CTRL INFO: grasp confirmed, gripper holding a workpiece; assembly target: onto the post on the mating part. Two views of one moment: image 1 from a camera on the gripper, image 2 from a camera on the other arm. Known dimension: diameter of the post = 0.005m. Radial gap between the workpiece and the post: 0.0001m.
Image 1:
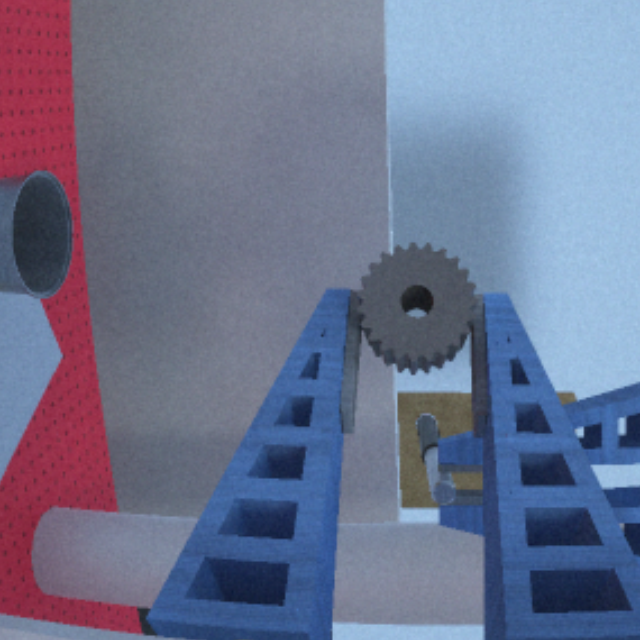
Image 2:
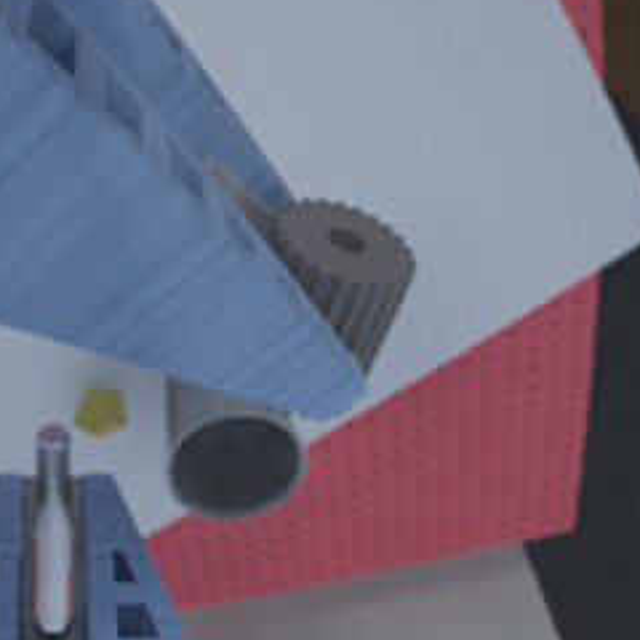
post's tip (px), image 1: (443, 493)
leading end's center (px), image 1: (416, 323)
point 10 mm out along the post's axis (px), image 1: (446, 503)
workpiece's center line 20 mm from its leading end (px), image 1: (417, 303)
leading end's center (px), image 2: (293, 370)
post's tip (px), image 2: (53, 434)
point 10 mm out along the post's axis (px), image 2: (53, 381)
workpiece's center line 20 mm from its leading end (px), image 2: (340, 256)
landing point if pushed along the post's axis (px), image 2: (285, 408)
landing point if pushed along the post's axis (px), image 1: (415, 323)
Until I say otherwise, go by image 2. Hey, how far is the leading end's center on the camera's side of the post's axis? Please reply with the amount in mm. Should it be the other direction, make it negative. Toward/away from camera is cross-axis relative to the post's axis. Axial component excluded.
-11
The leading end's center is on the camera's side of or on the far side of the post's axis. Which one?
far side
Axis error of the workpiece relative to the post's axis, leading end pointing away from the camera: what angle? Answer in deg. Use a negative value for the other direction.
-2
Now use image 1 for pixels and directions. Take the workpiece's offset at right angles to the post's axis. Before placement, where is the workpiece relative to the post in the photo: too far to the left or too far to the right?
It's too far to the left.
